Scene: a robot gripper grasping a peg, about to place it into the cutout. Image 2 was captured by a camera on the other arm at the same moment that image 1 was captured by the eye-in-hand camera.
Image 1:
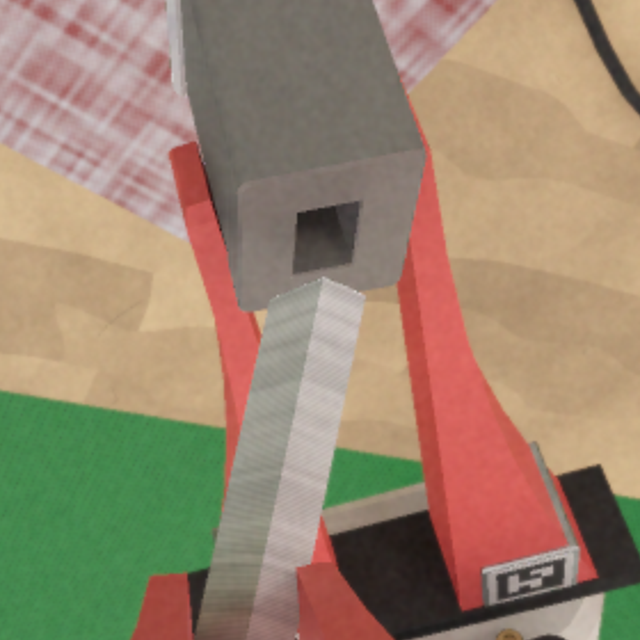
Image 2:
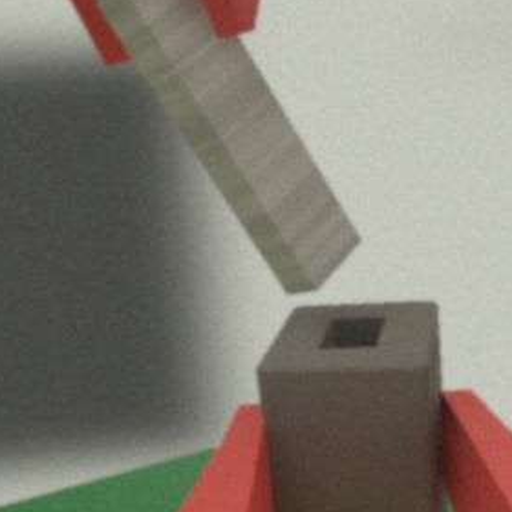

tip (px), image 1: (316, 296)
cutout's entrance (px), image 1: (326, 240)
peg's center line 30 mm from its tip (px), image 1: (254, 587)
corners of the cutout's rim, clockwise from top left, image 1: (297, 213), (361, 201), (352, 265), (293, 276)
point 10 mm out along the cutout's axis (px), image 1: (349, 320)
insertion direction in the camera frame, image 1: [-0.15, -0.89, 0.44]
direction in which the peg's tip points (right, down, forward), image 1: [0.23, -0.95, 0.21]
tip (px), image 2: (325, 268)
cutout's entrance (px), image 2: (352, 331)
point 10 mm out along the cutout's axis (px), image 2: (345, 246)
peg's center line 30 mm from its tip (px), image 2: (180, 37)
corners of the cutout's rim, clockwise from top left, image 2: (332, 317), (385, 315), (375, 346), (317, 348)
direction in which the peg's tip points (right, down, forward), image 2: [0.53, 0.77, 0.35]
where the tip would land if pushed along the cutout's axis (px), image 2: (331, 328)
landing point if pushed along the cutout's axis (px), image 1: (300, 238)
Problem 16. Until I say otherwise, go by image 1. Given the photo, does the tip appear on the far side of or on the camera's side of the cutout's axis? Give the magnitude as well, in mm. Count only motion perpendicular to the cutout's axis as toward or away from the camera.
camera's side, 2 mm
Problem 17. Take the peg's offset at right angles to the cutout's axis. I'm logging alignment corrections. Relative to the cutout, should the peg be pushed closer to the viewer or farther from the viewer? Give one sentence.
It should be pushed farther from the viewer.
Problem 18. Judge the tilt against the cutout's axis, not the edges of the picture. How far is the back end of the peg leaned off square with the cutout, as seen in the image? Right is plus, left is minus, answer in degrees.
-25°
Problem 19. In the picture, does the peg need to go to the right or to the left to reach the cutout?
It needs to go to the right.
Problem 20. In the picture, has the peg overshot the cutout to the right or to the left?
It has overshot to the left.
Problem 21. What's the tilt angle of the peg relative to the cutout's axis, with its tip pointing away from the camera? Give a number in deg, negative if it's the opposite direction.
-7
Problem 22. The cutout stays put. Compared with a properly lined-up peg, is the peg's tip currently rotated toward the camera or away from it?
The tip is rotated 7° toward the camera.
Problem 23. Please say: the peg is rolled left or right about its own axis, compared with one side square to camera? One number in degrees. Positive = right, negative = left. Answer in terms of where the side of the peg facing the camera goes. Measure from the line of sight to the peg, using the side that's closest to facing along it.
31
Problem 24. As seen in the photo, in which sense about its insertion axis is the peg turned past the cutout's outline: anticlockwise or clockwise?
clockwise
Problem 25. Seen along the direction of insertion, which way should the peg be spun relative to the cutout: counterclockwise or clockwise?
It should be spun counterclockwise.
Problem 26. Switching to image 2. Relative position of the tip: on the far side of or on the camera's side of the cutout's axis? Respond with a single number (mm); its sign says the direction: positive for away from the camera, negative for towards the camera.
2
